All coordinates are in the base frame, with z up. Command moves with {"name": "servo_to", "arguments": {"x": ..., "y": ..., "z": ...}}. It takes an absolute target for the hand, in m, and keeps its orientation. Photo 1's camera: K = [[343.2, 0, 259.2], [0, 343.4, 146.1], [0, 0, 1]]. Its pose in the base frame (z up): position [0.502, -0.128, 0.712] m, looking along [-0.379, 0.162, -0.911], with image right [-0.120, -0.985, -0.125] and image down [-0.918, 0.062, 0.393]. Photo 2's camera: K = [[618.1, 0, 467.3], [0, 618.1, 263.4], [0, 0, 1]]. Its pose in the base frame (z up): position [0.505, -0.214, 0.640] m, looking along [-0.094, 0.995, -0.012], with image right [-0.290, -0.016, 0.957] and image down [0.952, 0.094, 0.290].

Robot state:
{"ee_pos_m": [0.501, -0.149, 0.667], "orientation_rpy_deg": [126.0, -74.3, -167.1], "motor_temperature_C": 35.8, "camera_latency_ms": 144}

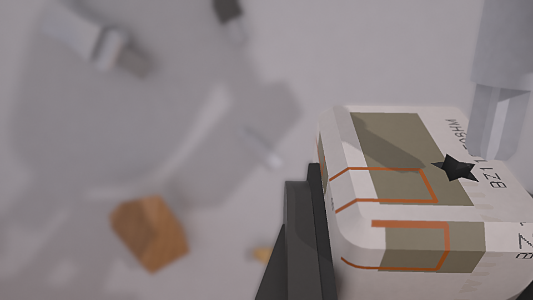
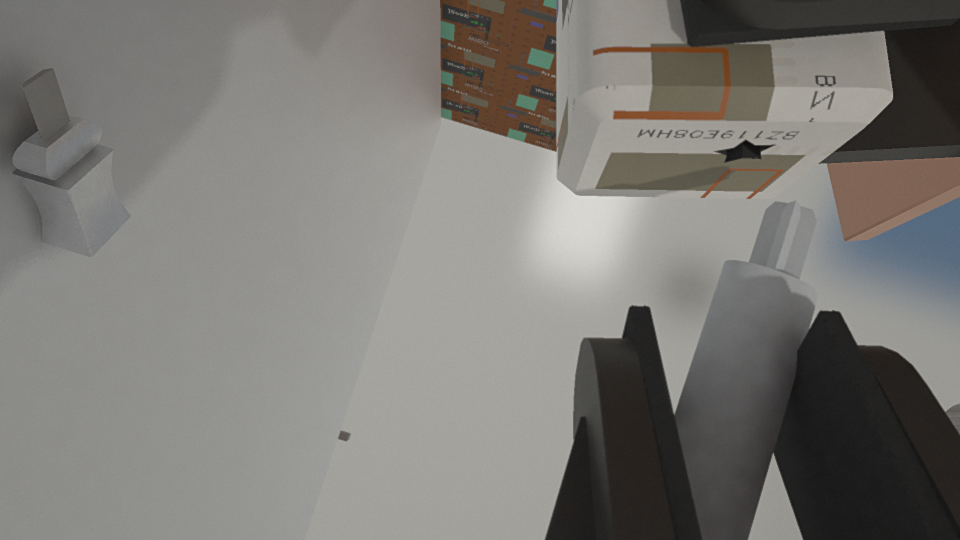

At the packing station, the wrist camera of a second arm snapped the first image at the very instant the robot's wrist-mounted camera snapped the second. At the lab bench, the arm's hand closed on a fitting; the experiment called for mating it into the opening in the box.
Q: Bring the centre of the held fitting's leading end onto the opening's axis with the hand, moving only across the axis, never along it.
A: {"name": "servo_to", "arguments": {"x": 0.502, "y": -0.149, "z": 0.662}}
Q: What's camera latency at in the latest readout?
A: 144 ms
